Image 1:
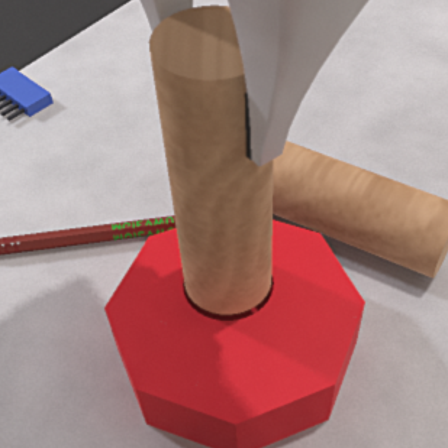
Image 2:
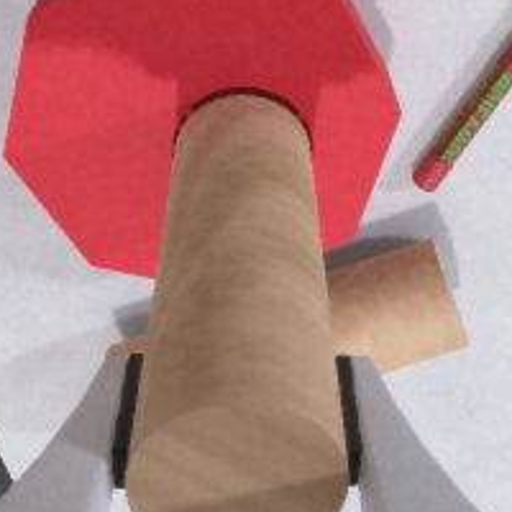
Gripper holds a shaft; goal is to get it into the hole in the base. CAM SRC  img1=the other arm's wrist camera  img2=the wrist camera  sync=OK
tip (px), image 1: (228, 278)
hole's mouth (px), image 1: (228, 283)
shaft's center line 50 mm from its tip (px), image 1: (221, 176)
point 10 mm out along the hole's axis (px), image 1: (227, 266)
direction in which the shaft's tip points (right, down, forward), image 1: [0.00, 0.58, 0.81]
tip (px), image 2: (243, 156)
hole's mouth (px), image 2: (243, 150)
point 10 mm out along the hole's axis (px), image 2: (242, 172)
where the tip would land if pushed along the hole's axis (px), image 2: (243, 150)
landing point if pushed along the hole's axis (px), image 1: (228, 283)
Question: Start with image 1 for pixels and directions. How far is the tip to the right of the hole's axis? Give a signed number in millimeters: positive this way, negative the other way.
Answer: 0
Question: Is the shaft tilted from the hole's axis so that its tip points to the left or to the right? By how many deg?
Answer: right, 0.1°
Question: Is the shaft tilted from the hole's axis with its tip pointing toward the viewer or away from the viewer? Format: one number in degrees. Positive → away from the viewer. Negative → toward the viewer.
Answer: -0.2
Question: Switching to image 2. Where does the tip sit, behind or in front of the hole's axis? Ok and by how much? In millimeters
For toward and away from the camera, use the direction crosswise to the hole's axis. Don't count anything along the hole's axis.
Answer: 0 mm
